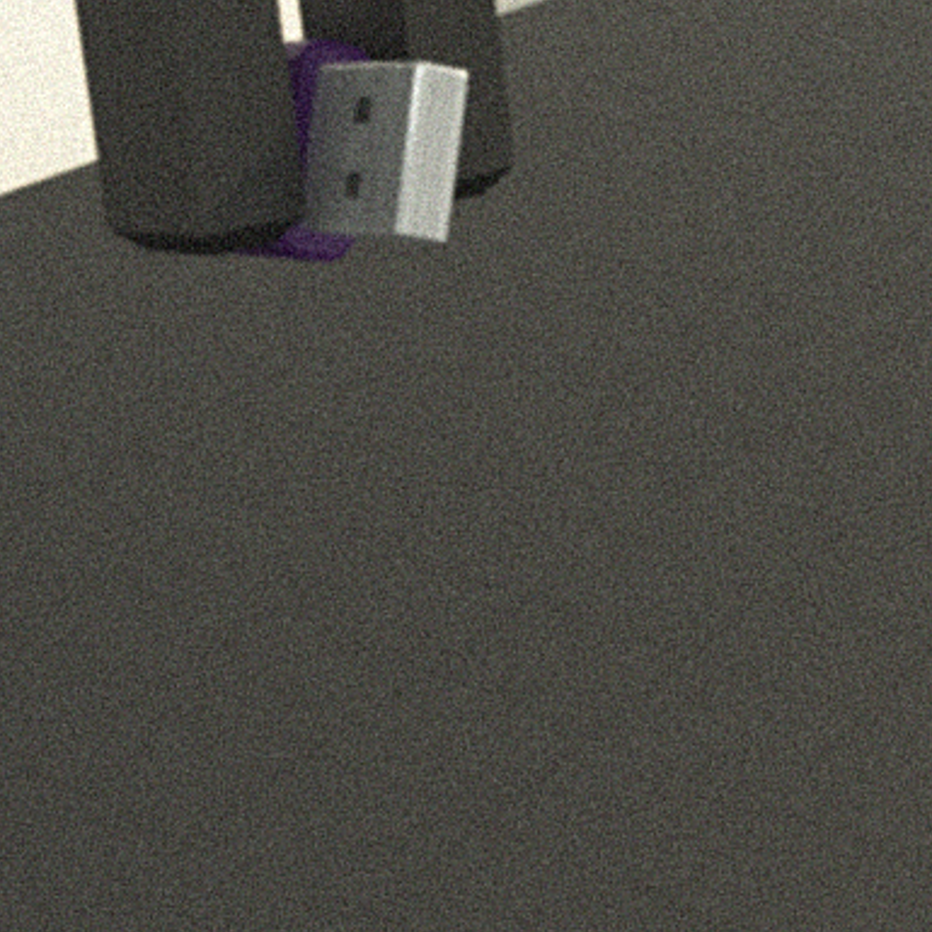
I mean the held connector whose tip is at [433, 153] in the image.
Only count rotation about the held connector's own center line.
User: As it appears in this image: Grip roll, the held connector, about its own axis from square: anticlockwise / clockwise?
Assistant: Clockwise

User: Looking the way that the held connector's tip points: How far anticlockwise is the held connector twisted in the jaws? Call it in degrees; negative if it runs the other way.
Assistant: +18
